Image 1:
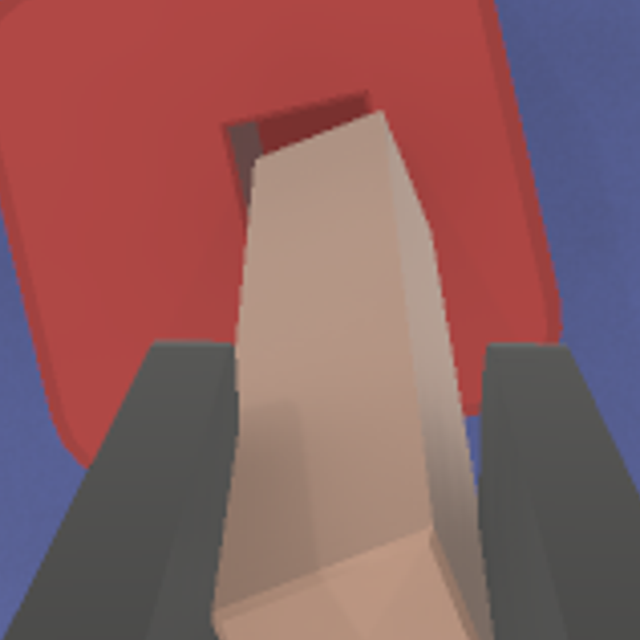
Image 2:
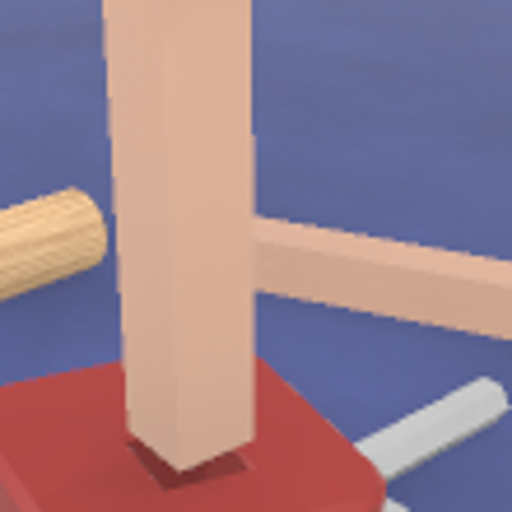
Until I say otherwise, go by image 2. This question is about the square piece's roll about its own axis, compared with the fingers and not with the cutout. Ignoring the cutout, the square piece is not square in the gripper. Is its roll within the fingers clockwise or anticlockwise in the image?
Anticlockwise

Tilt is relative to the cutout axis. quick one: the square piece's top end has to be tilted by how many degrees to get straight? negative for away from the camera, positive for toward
-2°

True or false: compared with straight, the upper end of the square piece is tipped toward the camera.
True

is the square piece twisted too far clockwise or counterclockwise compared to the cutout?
counterclockwise

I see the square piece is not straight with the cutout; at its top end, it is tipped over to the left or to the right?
It is tipped to the left.

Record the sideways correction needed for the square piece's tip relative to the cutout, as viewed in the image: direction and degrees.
Left, 4°

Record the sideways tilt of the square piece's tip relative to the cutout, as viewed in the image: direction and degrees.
Right, 4°

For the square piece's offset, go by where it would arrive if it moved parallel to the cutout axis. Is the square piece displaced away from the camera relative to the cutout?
No

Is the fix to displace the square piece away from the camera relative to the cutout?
Yes

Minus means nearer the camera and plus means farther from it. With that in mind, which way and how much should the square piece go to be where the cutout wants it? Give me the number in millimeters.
+3 mm
